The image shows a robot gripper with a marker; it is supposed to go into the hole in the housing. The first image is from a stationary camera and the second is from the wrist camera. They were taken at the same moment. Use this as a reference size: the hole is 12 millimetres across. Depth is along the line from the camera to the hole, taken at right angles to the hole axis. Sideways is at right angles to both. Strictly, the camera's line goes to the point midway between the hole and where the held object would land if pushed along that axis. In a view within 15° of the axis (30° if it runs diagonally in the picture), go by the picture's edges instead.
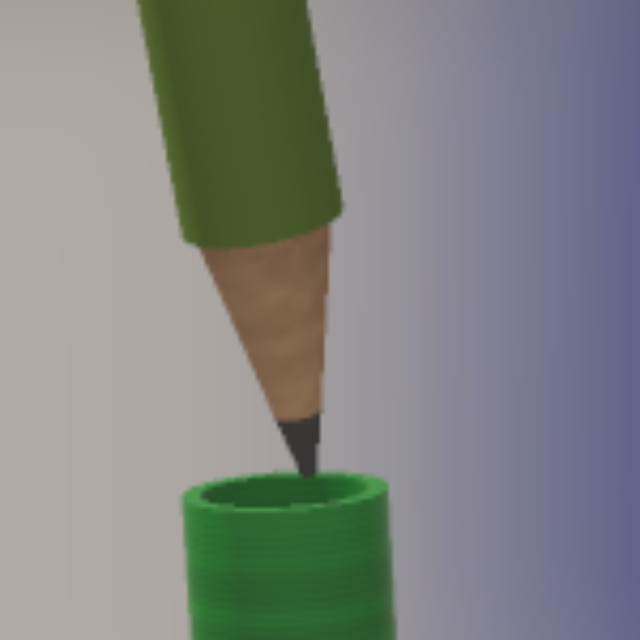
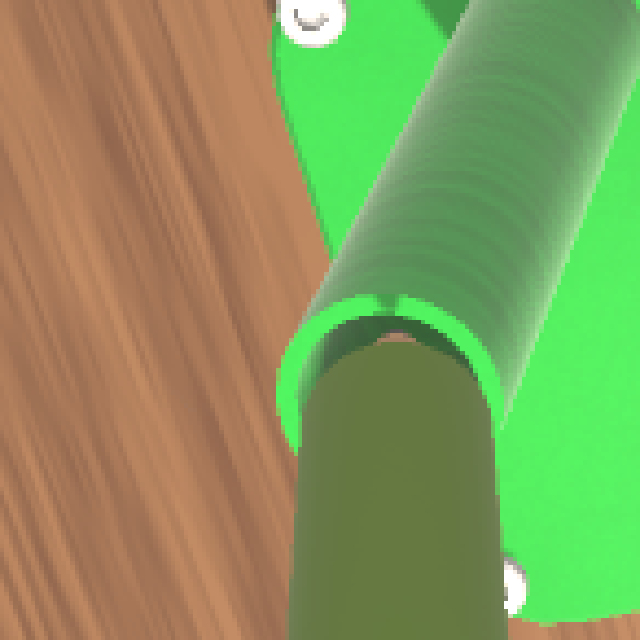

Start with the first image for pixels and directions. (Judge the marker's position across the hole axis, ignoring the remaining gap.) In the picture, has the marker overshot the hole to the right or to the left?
It has overshot to the right.
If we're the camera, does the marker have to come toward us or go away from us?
away from us
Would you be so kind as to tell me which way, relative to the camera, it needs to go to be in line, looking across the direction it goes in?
Away from the camera
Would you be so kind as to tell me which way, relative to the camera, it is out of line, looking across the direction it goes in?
Toward the camera
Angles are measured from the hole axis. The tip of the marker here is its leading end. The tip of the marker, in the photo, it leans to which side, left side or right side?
right
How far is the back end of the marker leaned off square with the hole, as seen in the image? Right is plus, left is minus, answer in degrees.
-6°
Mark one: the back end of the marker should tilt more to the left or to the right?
right
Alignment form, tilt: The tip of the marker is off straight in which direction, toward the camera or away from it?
The tip is off straight by 9° away from the camera.
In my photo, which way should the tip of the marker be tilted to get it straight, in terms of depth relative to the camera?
Toward the camera
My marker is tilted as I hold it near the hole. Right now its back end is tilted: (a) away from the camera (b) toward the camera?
b
